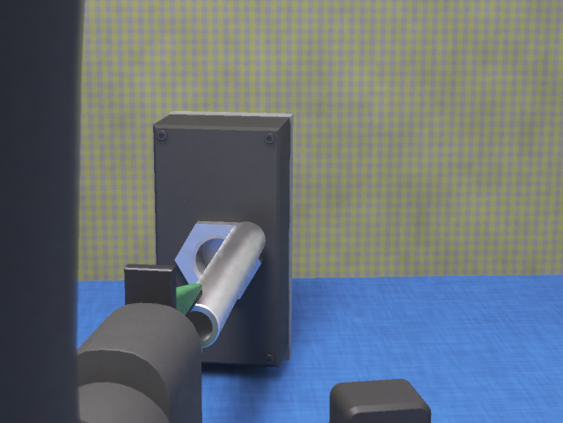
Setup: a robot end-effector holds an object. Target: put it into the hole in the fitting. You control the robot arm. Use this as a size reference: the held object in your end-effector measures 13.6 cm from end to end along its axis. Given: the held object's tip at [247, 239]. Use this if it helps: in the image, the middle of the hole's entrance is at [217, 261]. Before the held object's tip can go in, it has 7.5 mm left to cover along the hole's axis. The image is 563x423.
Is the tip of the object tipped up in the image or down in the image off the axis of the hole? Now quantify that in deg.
Up, 1 degree
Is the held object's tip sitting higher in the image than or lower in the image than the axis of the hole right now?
Higher
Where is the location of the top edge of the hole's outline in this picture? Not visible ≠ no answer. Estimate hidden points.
[217, 239]
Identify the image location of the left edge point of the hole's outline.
[195, 260]
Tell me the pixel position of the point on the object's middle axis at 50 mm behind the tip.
[231, 266]
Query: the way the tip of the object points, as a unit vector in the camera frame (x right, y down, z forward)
[0.13, -0.25, 0.96]
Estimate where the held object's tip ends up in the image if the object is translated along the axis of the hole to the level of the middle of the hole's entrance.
[249, 236]
